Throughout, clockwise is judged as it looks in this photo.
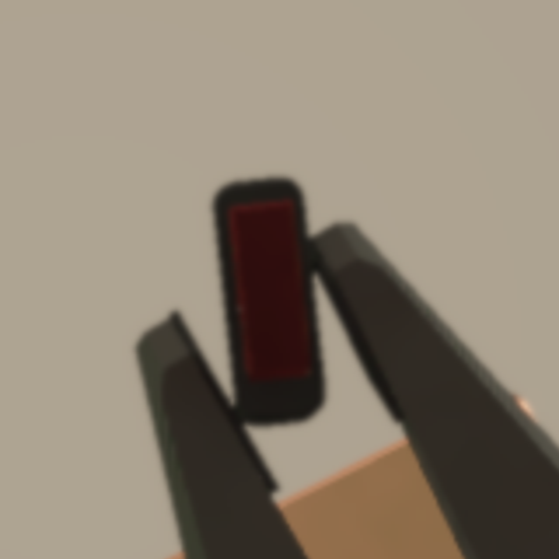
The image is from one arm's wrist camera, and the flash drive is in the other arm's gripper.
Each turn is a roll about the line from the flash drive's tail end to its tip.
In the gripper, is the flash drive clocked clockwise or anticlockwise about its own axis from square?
Clockwise
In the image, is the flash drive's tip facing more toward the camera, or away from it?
Toward
